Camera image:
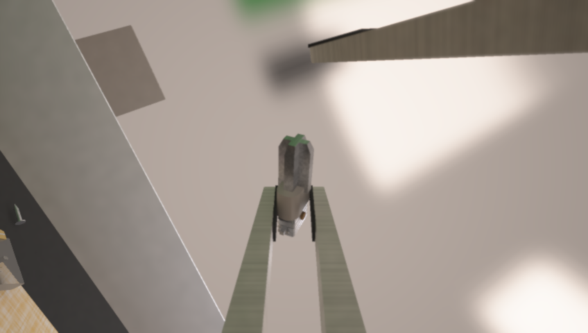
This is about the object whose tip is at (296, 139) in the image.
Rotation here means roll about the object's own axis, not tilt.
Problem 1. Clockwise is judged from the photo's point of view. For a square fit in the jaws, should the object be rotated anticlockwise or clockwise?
anticlockwise
